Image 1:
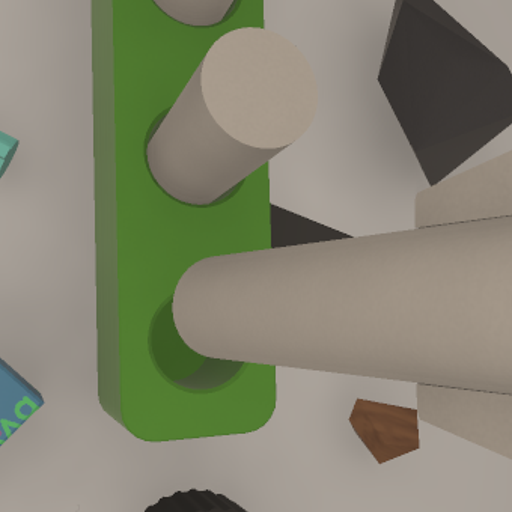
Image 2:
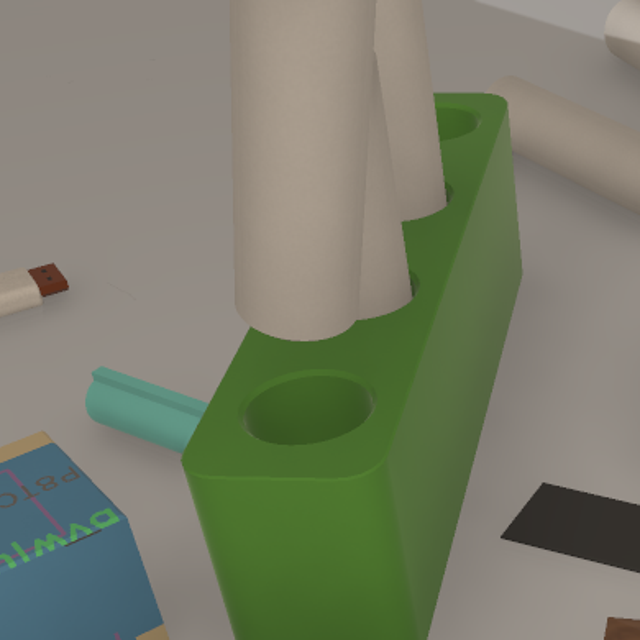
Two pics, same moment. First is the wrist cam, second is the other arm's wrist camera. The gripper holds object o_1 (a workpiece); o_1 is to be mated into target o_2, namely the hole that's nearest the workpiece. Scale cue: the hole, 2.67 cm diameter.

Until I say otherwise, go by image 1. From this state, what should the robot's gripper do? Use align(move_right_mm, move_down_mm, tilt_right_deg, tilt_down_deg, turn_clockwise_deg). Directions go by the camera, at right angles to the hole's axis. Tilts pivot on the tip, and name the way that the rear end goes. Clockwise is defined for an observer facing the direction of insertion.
align(0.9, 7.6, -13, -2, 0)
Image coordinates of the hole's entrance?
x=202, y=339
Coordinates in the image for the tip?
x=217, y=307
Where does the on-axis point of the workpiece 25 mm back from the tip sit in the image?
x=274, y=306
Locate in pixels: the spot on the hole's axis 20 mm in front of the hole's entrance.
x=223, y=338
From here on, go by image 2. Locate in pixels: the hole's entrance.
x=307, y=405
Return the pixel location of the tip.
x=297, y=309
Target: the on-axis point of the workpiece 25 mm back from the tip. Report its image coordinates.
x=299, y=198
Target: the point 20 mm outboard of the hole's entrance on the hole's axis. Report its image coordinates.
x=288, y=319
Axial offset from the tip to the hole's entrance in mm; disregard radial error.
18 mm
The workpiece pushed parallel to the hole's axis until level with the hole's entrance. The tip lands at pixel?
x=313, y=385
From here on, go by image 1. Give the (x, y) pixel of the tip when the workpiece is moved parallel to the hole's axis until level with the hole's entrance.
x=199, y=310
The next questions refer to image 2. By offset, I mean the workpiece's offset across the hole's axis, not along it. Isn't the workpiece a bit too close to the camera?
No
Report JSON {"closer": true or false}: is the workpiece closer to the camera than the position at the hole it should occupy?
{"closer": false}
